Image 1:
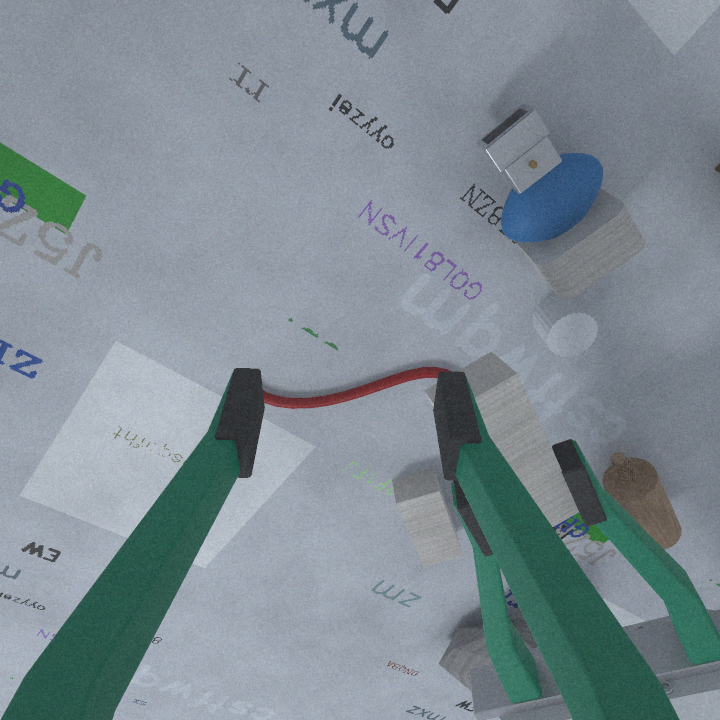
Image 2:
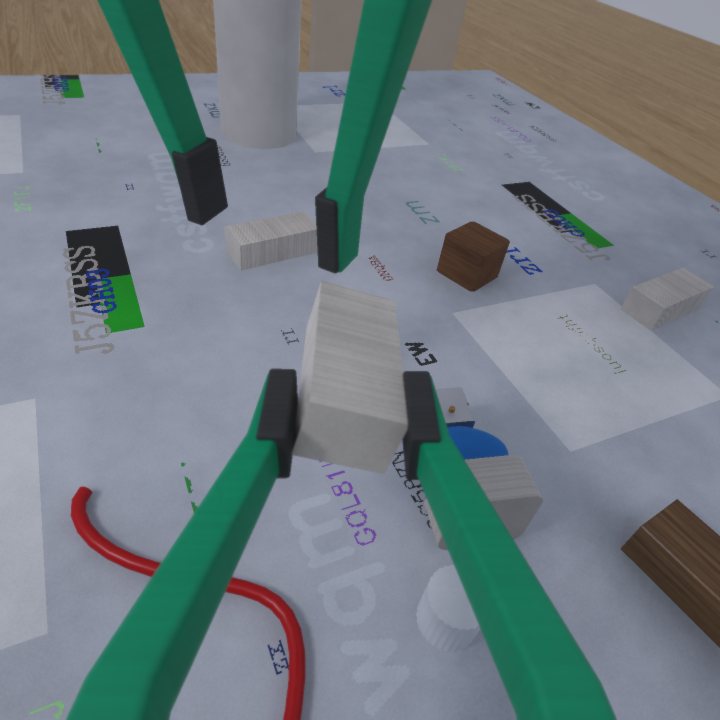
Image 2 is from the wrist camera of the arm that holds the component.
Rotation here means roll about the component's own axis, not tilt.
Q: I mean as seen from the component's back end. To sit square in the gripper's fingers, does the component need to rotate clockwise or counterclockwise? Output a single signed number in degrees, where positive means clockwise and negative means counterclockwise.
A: -16
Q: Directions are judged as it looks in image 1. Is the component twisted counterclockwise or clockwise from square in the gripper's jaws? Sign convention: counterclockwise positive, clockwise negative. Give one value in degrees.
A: 16
